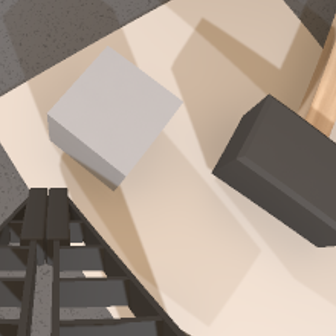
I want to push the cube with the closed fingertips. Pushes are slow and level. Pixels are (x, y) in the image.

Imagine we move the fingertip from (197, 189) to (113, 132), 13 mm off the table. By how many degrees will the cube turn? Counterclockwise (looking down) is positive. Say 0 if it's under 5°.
0
